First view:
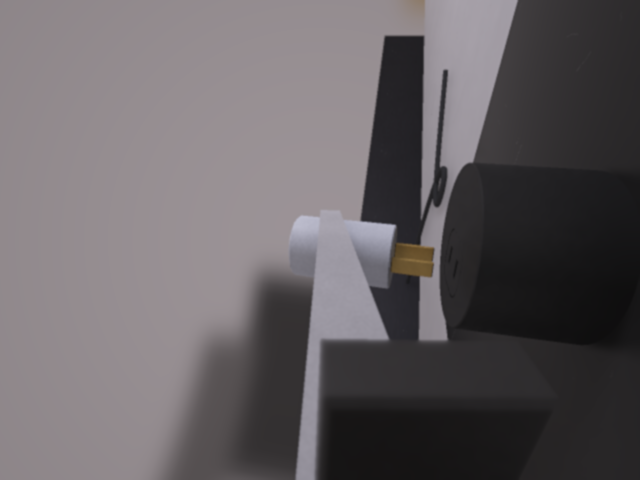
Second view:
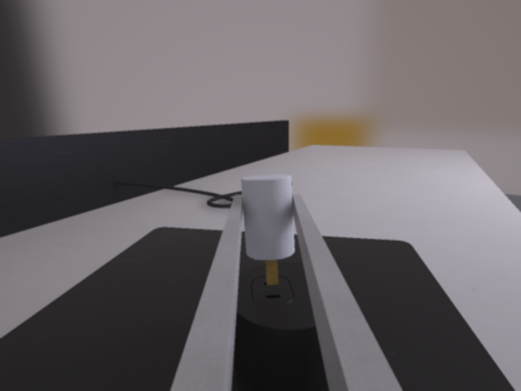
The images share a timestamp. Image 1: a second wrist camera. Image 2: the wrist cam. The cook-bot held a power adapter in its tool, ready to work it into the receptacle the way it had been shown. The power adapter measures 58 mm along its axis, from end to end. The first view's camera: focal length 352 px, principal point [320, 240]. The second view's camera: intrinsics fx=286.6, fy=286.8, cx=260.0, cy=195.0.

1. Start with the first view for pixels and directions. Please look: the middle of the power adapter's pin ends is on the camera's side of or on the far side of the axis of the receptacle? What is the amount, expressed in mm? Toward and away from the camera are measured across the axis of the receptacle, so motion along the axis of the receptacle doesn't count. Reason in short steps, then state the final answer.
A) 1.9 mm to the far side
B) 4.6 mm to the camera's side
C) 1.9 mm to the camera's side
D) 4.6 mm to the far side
The first view: tip at [433, 262], receptacle at [452, 262]
The second view: tip at [272, 279], receptacle at [271, 289]
Let g be the gap along the axis, d the offset away from the first view's camera, and s the offset downward in the first view
s ≈ 0.8 mm
In the first view it looks 7.3 mm out along the axis: 0.98 g + 0.21 d = 7.3
In the second view it looks 0.3 mm across the axis (right is positive): -0.52 d - 0.85 s = 0.3
Solving: g = 7.9 mm, d = -1.9 mm
Answer: C

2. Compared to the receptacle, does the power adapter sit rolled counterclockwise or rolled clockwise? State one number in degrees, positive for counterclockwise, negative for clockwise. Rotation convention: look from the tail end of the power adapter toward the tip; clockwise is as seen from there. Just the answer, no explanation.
-3

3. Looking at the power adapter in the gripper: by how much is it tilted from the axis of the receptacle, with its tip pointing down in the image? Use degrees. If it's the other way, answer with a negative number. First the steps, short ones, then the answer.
Tip at [433, 262]
50 mm back along its center line: [316, 247]
If it were straight, that would be at [312, 249]
The difference has a component of 2.4 px up in the image
At about 2.3 px/mm, that's 2.4 / 2.3 = 1.0 mm
Its tail end leans asin(1.0 / 50) = 1° that way, so its tip points down in the image
Answer: 1

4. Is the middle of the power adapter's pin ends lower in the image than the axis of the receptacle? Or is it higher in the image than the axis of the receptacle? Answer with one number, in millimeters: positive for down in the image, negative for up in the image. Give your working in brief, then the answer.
Tip at [433, 262], receptacle at [452, 262]
Gap along the axis ≈ 7.8 mm
Pushed straight in, it lands at [453, 264]
Its miss has a component of 2.1 px down in the image
Scale that way ≈ 2.47 px/mm
Offset = 2.1 / 2.47 = 0.9 mm
Answer: 0.9

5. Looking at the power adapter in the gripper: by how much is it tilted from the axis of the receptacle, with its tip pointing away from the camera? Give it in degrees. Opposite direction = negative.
-7

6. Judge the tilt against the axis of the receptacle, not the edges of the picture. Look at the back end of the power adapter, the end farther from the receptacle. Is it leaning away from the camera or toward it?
Away
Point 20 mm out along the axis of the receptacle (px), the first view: [402, 256]
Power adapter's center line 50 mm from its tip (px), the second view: [266, 192]
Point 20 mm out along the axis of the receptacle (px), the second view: [271, 258]
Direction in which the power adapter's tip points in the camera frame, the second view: [0.06, 0.99, 0.16]
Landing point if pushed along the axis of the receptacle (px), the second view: [272, 291]

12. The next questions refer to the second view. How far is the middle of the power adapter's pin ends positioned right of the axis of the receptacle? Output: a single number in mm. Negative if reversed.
0.3
